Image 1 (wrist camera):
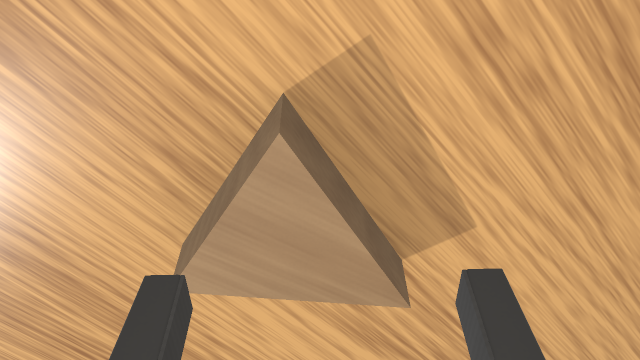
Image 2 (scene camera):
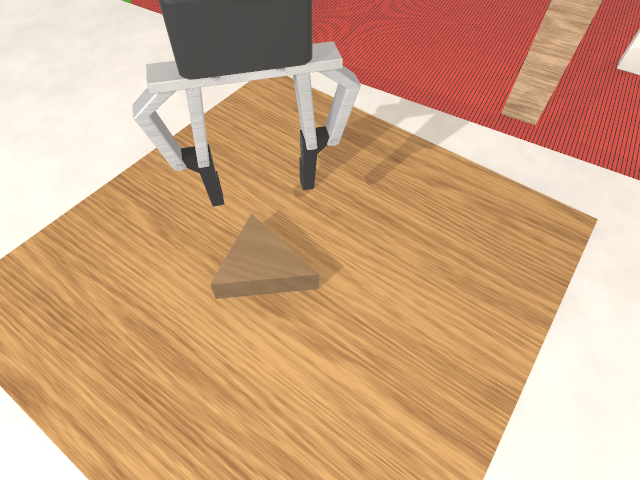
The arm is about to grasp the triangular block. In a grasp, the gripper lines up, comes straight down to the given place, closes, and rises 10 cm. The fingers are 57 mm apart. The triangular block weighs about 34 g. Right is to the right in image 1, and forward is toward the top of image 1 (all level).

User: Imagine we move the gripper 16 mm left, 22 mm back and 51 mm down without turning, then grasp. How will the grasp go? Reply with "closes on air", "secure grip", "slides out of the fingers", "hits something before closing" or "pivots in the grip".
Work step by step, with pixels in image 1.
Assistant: Open fingertips: (178, 216) and (359, 212)
Their height above the table: 11 mm
Way in: a finger hits the triangular block at (362, 242).
Answer: hits something before closing
